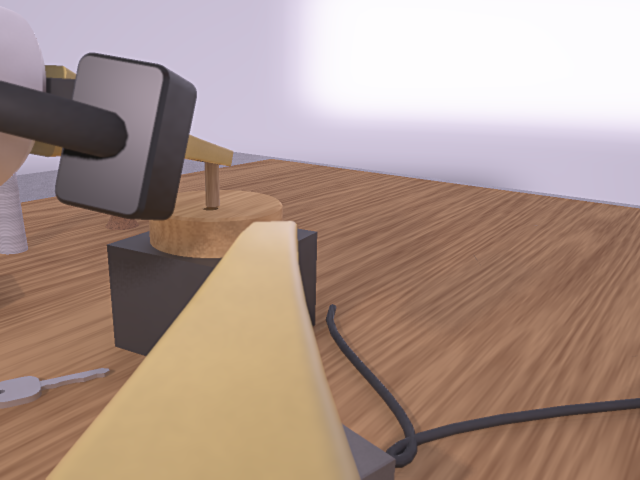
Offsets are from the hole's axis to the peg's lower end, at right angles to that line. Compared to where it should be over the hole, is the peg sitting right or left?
right
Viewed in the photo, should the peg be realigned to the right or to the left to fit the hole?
Left
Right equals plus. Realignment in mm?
-1.4 mm
